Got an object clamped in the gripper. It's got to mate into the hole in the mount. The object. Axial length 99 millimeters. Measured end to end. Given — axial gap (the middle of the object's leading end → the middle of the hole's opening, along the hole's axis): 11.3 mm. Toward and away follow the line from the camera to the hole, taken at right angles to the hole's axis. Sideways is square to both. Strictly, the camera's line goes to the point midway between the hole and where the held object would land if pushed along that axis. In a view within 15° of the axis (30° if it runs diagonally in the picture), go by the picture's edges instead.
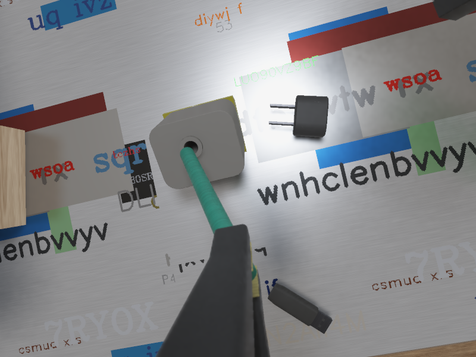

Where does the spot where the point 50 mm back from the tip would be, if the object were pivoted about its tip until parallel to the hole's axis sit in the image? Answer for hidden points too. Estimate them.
(168, 189)
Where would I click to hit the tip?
(186, 153)
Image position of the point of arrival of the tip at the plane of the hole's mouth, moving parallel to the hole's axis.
(189, 147)
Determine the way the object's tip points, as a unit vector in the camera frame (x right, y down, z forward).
[-0.32, -0.46, 0.82]
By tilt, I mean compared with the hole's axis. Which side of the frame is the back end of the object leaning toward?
Right
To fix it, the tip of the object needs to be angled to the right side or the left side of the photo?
It needs to be angled to the right side.
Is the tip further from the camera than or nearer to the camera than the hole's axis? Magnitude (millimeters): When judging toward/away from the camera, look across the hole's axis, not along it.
Further, 0.4 mm
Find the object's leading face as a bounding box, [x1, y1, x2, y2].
[179, 147, 193, 160]
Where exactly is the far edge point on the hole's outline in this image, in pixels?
(187, 153)
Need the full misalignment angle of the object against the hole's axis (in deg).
21°
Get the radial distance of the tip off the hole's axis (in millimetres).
0.6 mm
